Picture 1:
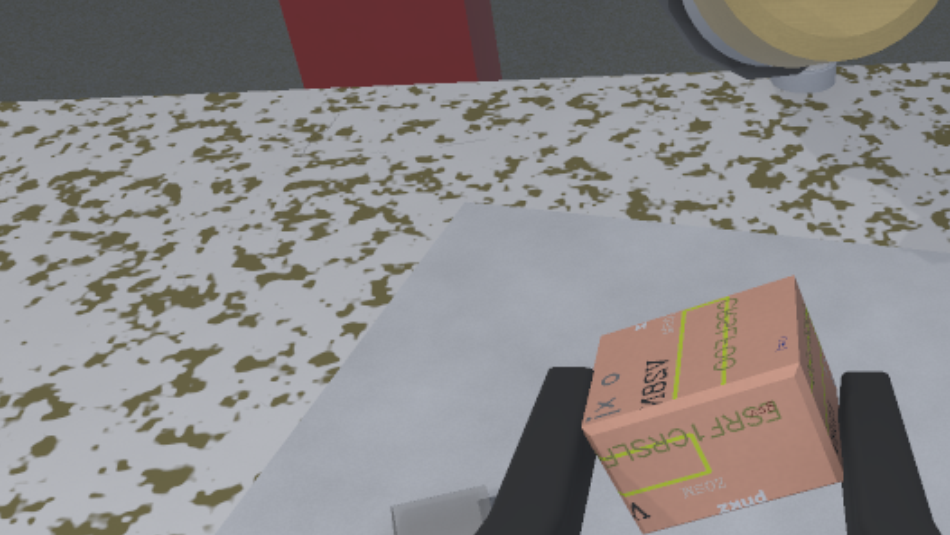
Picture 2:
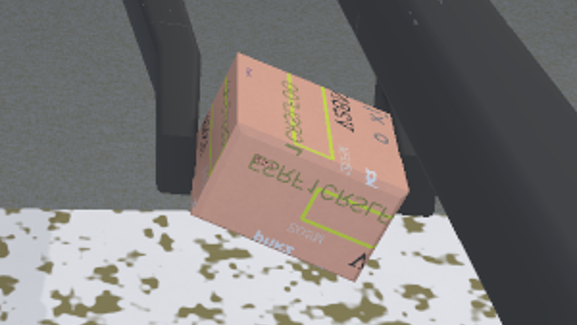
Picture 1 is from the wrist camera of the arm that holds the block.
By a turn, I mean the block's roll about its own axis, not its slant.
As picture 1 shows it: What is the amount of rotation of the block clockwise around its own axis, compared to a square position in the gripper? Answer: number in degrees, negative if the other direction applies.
-21
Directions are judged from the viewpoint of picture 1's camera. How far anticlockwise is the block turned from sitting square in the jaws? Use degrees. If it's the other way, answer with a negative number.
21
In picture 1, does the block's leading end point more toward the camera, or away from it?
Away
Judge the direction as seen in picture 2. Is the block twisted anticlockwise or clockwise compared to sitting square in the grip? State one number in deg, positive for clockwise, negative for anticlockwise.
21
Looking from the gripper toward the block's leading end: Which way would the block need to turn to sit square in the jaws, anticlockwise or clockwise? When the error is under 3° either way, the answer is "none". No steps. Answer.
Clockwise
